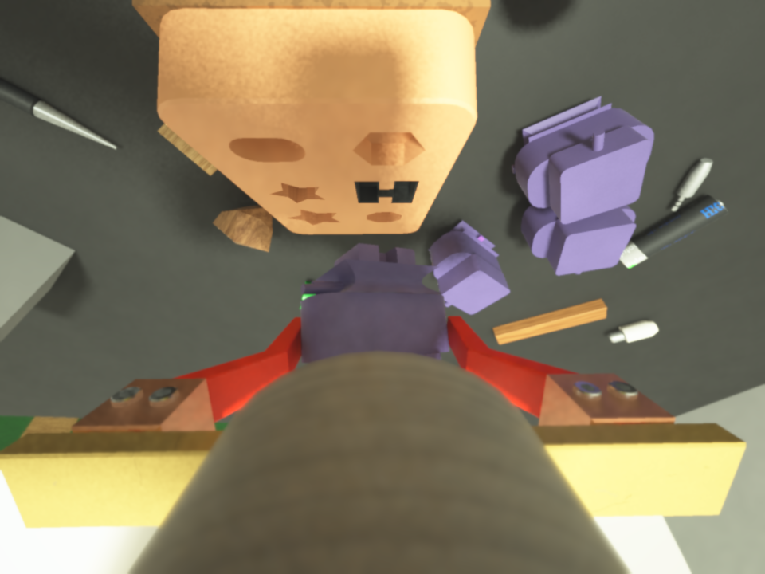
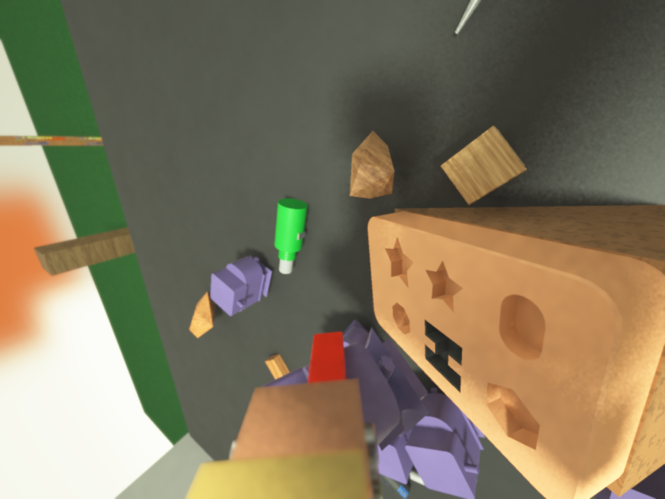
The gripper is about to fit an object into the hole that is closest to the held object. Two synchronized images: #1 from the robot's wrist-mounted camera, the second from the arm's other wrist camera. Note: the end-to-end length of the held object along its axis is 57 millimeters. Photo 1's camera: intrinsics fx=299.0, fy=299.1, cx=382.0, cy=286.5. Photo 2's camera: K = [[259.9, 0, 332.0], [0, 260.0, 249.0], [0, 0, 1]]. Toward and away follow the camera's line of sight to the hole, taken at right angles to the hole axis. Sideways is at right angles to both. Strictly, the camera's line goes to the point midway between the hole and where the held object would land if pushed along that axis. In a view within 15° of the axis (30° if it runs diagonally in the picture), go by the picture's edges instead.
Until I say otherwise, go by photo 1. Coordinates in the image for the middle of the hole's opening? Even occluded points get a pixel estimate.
(385, 193)
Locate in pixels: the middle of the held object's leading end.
(372, 254)
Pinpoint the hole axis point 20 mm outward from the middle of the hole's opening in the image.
(386, 237)
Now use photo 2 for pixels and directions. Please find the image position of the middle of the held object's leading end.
(401, 375)
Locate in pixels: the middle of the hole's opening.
(441, 354)
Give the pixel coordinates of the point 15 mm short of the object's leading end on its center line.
(374, 391)
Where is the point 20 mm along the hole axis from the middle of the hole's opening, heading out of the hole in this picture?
(408, 366)
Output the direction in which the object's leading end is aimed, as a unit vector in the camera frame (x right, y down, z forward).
[0.88, -0.28, 0.37]
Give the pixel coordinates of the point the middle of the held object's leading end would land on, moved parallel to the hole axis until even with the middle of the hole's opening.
(454, 354)
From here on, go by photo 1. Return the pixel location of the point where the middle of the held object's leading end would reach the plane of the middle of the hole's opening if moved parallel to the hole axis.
(372, 185)
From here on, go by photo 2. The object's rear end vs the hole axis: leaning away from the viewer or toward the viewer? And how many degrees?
2.5° toward
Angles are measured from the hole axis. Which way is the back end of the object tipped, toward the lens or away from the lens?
Toward the lens
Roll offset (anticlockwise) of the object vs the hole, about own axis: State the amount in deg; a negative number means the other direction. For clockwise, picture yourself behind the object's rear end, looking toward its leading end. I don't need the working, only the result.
-28.3
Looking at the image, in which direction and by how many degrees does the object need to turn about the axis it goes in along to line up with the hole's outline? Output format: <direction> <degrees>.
counterclockwise 28.3
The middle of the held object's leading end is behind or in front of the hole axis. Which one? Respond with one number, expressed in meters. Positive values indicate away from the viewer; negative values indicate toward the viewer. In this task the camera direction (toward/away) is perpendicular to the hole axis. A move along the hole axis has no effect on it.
-0.010
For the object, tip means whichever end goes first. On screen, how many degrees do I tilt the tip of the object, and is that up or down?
7.2°, down
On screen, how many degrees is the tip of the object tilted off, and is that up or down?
7.2°, up
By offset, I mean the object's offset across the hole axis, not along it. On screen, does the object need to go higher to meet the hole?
Yes
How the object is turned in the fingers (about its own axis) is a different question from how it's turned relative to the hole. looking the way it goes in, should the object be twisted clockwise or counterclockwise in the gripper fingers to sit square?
counterclockwise
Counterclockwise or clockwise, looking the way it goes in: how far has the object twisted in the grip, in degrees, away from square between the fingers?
clockwise, 28.1 degrees
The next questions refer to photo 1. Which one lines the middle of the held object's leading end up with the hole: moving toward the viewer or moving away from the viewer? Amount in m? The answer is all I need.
0.009 m away
